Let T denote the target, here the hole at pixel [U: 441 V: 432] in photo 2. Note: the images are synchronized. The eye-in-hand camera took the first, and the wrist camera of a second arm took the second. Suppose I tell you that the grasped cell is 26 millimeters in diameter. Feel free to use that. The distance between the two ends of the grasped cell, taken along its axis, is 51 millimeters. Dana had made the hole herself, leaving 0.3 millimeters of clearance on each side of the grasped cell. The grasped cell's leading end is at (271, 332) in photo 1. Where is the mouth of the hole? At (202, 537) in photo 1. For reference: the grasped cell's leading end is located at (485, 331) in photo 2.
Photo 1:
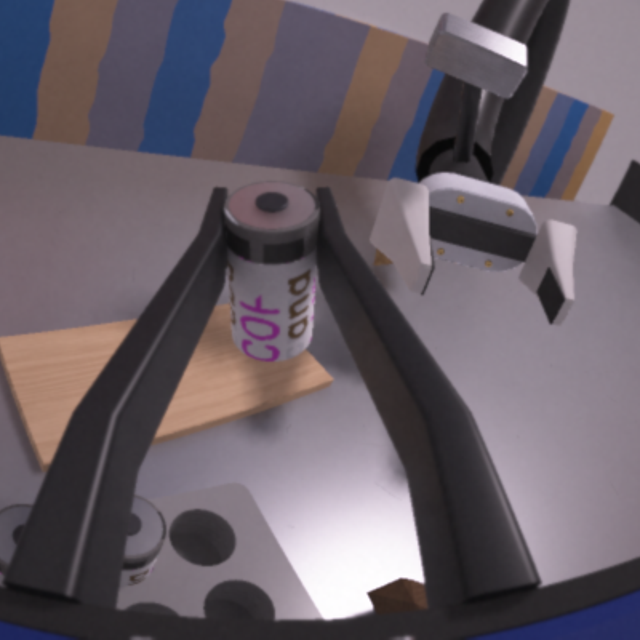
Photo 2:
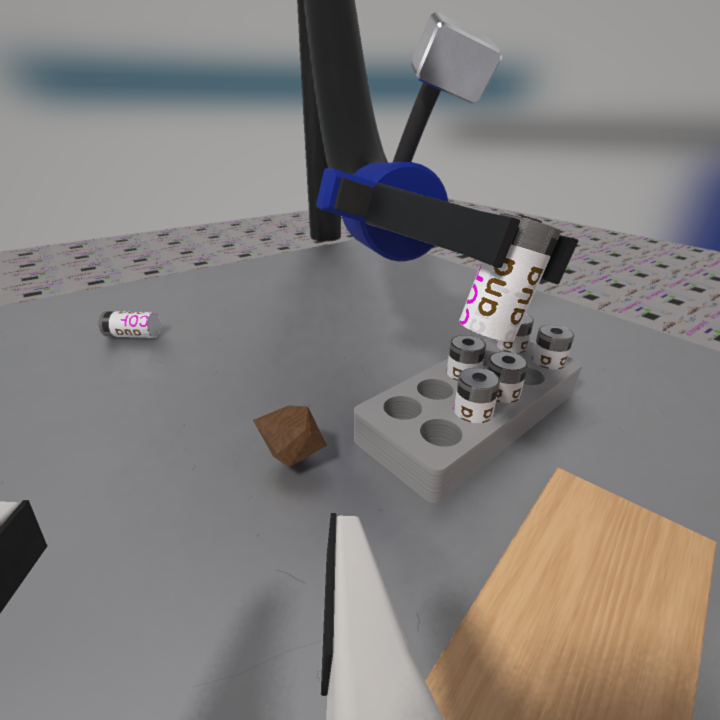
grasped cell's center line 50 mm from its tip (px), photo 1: (271, 203)
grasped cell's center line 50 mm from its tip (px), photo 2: (530, 221)
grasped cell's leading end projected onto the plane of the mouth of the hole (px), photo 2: (461, 467)
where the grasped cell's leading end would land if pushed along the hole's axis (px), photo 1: (209, 475)
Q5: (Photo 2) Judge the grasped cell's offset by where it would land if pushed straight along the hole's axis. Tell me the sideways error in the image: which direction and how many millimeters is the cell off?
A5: Right, 15 mm
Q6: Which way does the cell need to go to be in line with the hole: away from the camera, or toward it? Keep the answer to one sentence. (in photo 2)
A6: It needs to go away from the camera.
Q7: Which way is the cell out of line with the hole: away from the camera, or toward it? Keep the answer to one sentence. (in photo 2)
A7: It is out of line toward the camera.
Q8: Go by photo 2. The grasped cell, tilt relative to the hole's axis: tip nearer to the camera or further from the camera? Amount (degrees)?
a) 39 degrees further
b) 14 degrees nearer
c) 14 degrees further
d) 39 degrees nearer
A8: b
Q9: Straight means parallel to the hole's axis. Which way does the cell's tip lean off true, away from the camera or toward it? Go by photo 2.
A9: Toward
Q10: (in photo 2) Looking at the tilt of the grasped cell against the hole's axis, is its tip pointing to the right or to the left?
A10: left
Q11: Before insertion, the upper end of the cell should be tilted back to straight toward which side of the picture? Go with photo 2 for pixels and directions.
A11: Left
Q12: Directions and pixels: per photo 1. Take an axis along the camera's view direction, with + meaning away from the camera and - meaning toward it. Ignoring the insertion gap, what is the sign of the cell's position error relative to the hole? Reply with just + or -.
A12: +
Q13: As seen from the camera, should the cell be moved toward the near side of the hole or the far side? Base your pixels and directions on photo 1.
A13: near
